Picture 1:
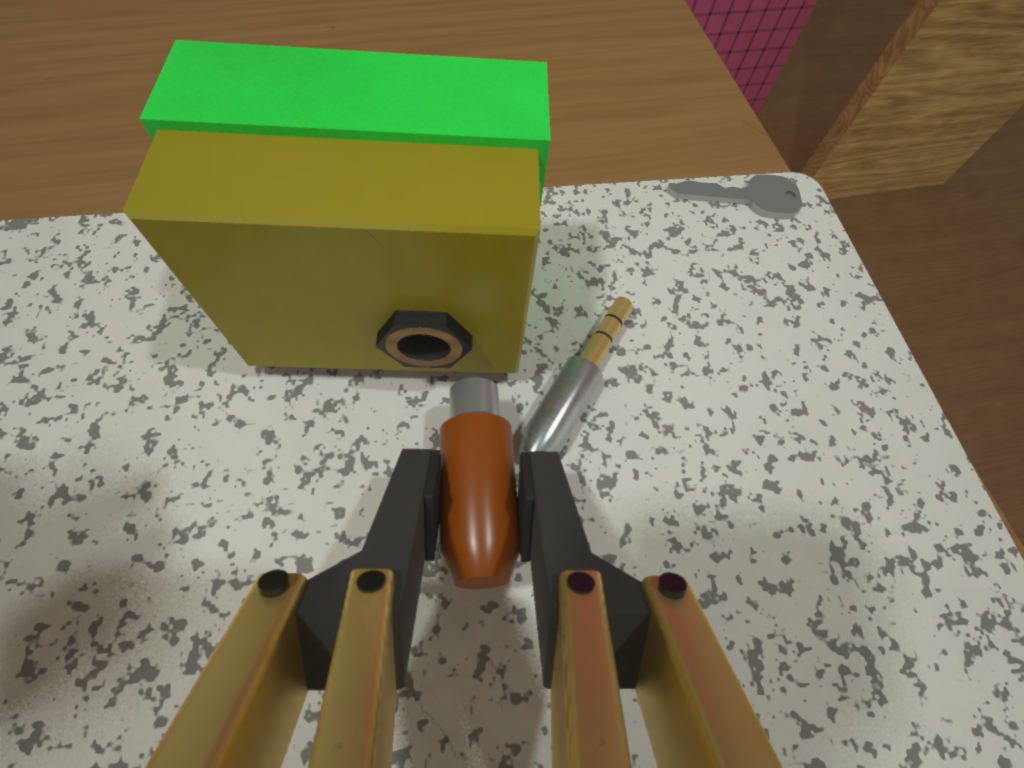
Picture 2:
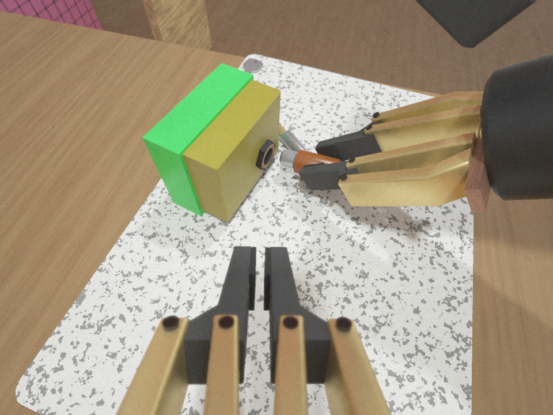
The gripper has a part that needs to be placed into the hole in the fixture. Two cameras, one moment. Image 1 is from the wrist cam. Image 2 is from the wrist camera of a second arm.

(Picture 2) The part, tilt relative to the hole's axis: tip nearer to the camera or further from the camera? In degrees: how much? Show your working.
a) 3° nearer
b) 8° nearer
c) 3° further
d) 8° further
If it were straight, the part would be seen about 74° from end-on
It's seen about 71° from end-on
Its tail end leans 74 - 71 = 3° nearer to the camera, so its tip points further from the camera
=> c
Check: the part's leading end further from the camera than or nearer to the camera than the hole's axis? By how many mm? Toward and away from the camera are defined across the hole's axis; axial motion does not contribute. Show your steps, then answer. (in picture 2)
Picture 2: tip at (281, 156), hole at (268, 156)
Picture 1: tip at (473, 385), hole at (424, 348)
Let g be the gap along the axis, d the offset away from picture 2's camera, and s the offset downward in picture 2
s ≈ -3.9 mm
In picture 2 it looks 10.1 mm out along the axis: 0.95 g + 0.32 d = 10.1
In picture 1 it looks 14.2 mm across the axis (right is positive): 0.71 d - 0.7 s = 14.2
Solving: g = 5.2 mm, d = 16.2 mm
=> 16.2 mm further
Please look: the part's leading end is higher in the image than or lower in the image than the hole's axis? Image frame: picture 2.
Higher
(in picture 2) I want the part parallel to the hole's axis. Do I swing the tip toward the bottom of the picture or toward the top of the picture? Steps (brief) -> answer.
Tip at (281, 156)
20 mm back along its center line: (305, 162)
If it were straight, that would be at (304, 166)
The difference has a component of 3.2 px toward the top of the picture
At about 1.29 px/mm, that's 3.2 / 1.29 = 2.5 mm
Its tail end leans asin(2.5 / 20) = 7° that way, so its tip points toward the bottom of the picture
=> Up
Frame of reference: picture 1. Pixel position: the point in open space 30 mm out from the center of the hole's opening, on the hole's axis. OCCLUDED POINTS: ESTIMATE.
(414, 458)
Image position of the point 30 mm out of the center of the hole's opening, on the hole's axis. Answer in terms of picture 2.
(304, 171)
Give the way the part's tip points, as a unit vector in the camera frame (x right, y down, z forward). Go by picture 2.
[-0.91, -0.30, 0.29]
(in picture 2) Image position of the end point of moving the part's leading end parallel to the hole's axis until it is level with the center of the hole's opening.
(276, 154)
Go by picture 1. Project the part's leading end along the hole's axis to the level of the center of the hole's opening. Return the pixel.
(474, 368)
